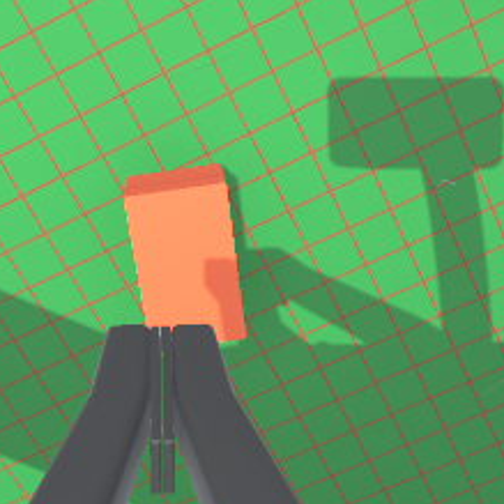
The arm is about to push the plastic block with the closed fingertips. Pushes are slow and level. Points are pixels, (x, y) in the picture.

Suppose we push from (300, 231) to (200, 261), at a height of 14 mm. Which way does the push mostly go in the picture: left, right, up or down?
left

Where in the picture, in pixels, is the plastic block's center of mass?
(185, 257)

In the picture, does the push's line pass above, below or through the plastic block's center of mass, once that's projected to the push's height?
Through it

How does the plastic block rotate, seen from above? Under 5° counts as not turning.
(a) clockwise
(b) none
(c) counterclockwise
b
